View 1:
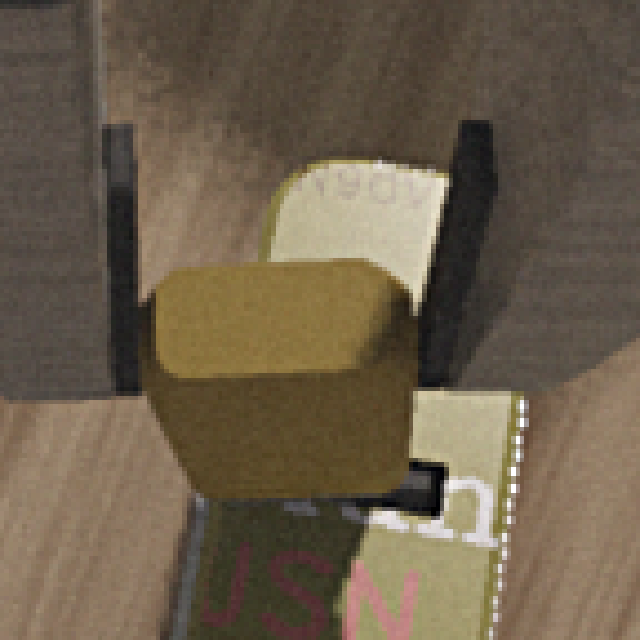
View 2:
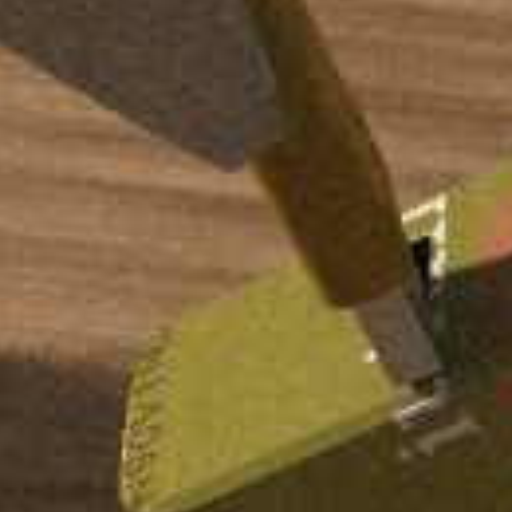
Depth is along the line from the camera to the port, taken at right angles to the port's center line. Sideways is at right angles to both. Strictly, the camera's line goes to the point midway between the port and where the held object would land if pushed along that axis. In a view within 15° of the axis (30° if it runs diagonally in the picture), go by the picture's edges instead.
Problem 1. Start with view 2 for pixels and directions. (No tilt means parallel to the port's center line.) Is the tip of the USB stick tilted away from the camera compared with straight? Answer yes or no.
yes

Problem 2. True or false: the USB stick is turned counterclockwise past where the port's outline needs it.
True

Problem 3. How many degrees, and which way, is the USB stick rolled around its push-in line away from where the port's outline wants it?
12° counterclockwise.

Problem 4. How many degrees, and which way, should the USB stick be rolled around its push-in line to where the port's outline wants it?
12° clockwise.

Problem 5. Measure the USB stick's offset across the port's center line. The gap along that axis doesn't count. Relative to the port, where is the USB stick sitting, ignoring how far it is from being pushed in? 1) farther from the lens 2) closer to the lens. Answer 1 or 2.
2

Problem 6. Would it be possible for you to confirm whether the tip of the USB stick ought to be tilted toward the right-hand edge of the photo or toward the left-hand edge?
It ought to be tilted toward the right-hand edge.

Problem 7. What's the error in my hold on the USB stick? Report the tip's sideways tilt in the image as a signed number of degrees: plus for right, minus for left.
-10°
